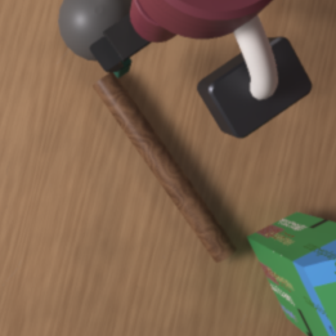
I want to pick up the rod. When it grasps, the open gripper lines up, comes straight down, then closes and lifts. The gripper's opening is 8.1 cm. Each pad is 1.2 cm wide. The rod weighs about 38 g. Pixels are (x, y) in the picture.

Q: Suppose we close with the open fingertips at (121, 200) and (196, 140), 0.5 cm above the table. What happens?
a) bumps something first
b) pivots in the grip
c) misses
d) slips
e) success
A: e
